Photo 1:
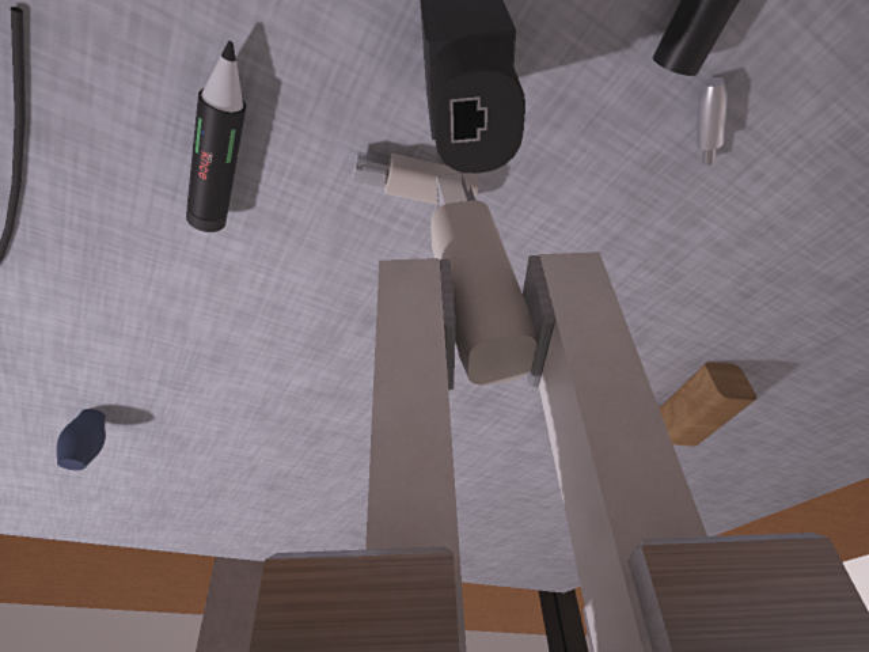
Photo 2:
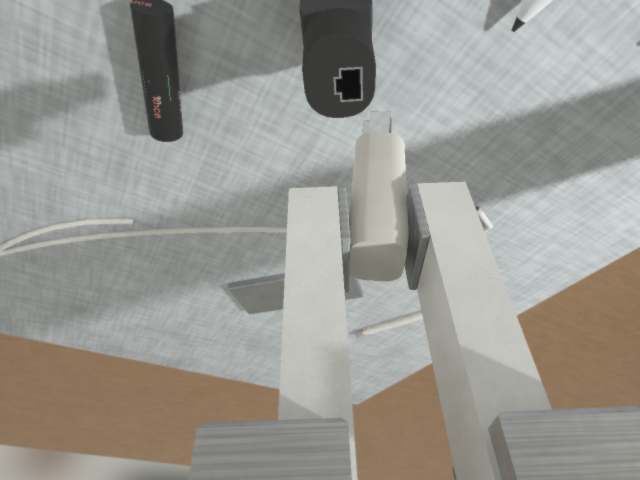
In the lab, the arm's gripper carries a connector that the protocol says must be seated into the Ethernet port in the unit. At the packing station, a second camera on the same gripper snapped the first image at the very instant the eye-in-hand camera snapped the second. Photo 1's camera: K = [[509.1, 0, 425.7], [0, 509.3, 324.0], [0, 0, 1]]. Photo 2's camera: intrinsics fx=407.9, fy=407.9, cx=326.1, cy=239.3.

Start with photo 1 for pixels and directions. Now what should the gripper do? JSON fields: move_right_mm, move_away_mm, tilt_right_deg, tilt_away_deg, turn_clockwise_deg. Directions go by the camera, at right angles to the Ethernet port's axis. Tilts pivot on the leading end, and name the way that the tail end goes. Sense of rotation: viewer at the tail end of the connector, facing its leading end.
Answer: {"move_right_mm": 8.1, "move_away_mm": -1.5, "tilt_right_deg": -6, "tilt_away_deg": -1, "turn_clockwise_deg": -3}
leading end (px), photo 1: [448, 192]
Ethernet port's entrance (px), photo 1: [465, 120]
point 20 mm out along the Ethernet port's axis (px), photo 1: [472, 155]
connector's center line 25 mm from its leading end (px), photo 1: [468, 254]
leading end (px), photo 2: [379, 126]
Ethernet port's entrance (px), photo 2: [351, 84]
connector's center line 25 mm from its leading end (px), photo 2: [378, 176]
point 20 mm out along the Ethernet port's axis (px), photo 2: [353, 113]
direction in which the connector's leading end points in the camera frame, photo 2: [0.09, -0.75, 0.65]
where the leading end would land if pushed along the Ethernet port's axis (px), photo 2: [371, 77]
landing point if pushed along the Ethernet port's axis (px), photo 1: [440, 130]
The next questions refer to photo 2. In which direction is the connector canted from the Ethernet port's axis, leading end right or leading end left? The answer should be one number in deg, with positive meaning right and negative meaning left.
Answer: 6
